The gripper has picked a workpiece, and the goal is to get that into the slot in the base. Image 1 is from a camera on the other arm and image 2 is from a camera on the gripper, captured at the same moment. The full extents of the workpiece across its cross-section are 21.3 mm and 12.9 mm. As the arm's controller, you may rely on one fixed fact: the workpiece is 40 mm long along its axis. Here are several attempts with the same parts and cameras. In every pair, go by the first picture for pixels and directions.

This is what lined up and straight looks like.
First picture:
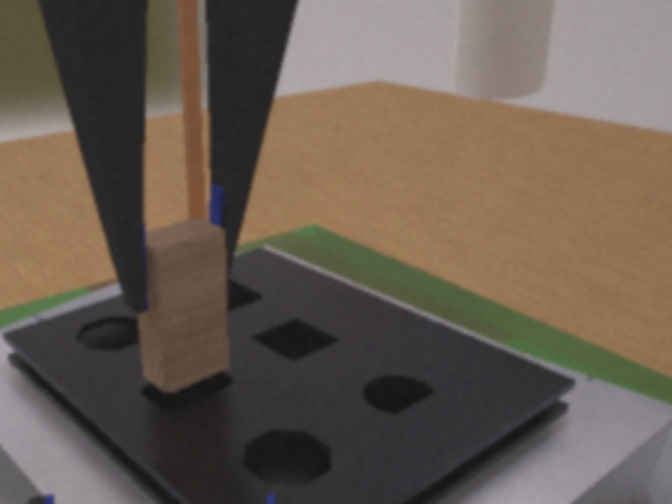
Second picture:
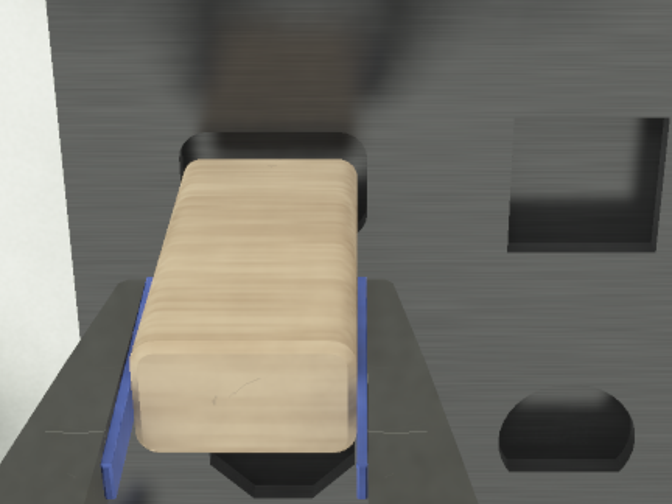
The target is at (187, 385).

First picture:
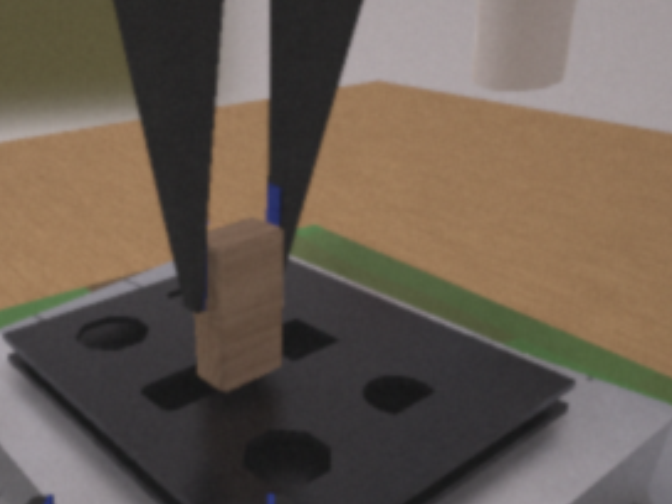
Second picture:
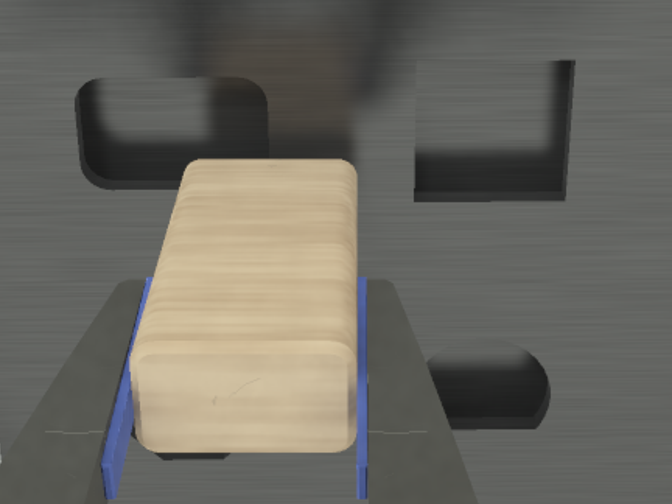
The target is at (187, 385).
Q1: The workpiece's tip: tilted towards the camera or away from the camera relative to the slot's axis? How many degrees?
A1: away, 1°
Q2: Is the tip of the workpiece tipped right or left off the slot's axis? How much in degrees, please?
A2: 0°
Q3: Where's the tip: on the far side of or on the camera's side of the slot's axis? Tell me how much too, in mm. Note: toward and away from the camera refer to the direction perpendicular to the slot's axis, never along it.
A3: far side, 1.0 mm
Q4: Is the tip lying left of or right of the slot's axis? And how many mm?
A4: right, 14.5 mm
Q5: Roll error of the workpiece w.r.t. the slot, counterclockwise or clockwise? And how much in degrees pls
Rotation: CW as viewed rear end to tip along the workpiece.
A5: 0°
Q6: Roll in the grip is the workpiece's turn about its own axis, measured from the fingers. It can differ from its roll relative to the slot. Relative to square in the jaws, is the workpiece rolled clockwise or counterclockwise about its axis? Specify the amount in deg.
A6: 0°
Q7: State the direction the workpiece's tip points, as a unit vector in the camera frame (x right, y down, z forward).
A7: [0.04, 0.84, 0.53]

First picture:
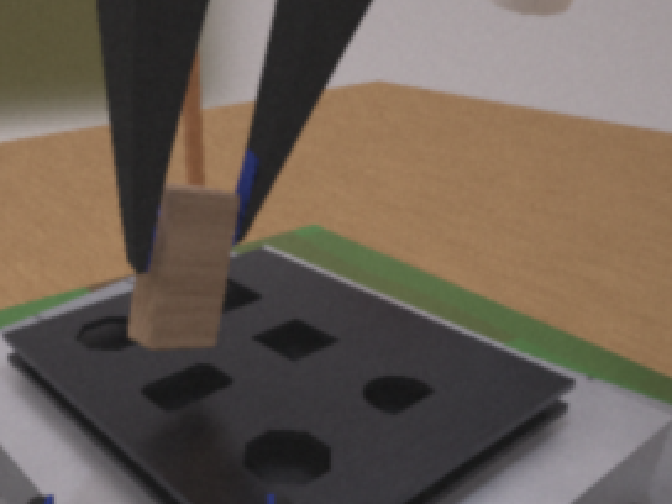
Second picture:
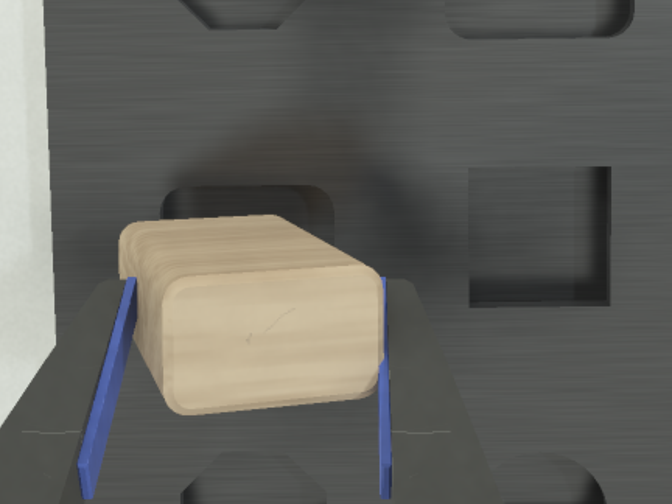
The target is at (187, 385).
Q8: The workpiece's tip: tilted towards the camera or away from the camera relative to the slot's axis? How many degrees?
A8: towards, 13°
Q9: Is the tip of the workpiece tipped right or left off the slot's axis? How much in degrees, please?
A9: left, 12°
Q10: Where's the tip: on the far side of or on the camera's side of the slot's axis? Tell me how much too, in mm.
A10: camera's side, 2.0 mm
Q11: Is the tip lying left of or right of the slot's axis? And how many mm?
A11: left, 3.3 mm
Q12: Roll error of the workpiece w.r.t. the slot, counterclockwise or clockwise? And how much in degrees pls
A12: clockwise, 1°
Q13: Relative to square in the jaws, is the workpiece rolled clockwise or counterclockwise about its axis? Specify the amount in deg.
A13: counterclockwise, 1°
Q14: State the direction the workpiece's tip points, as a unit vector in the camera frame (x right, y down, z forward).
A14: [-0.16, 0.94, 0.29]

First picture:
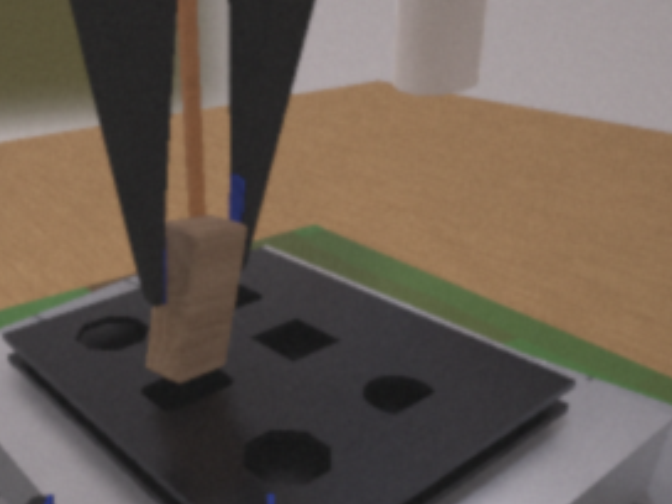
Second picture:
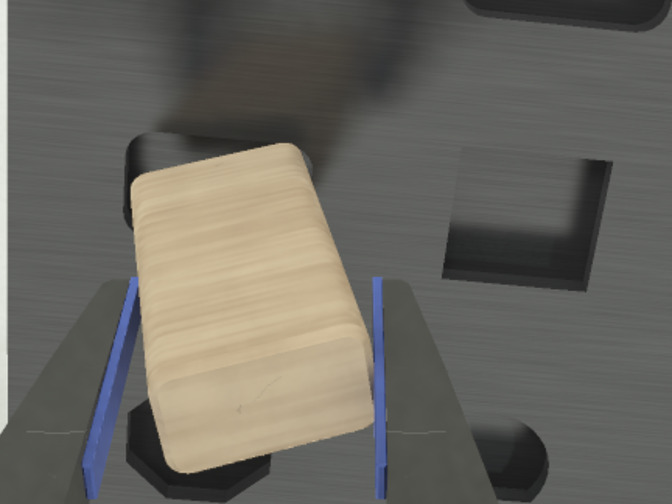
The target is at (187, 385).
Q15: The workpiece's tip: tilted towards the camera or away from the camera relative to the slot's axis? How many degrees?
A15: towards, 7°
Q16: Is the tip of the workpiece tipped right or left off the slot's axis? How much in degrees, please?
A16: left, 10°
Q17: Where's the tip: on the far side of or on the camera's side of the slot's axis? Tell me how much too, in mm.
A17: far side, 1.9 mm
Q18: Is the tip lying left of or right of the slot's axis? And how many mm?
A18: 0.0 mm
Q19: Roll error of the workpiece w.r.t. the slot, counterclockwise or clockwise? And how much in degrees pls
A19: counterclockwise, 14°
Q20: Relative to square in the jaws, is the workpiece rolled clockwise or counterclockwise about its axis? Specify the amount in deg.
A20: counterclockwise, 8°
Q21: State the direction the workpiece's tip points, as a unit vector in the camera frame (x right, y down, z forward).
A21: [-0.14, 0.90, 0.41]

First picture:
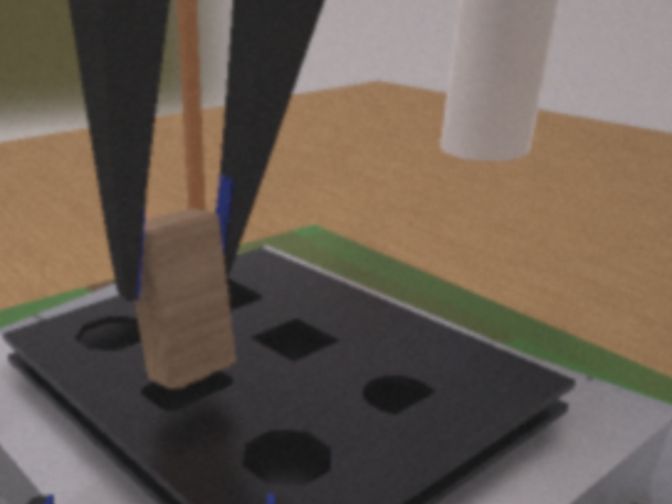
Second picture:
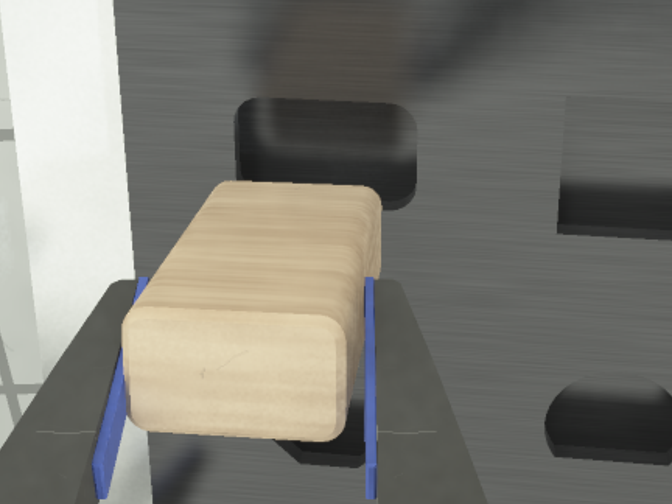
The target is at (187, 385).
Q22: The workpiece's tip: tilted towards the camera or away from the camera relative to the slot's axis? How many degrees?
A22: towards, 8°
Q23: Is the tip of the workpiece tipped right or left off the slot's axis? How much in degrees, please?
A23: right, 5°
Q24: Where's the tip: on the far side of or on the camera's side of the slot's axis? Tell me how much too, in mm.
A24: camera's side, 6.7 mm
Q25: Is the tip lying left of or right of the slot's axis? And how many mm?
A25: right, 1.6 mm
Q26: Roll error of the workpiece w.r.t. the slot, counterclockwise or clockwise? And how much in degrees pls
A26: counterclockwise, 1°
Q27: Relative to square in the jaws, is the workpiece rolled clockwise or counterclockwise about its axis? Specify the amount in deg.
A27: 0°
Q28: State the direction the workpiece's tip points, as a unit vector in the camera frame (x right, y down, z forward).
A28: [0.12, 0.91, 0.40]
